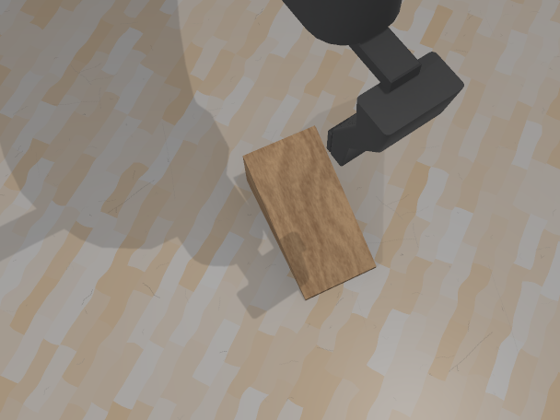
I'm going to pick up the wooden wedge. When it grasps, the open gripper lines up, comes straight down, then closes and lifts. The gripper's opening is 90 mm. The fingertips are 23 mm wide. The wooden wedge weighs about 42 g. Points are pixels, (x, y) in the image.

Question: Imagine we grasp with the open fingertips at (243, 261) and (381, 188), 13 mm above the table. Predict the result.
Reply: It's held firmly, and lifts cleanly.
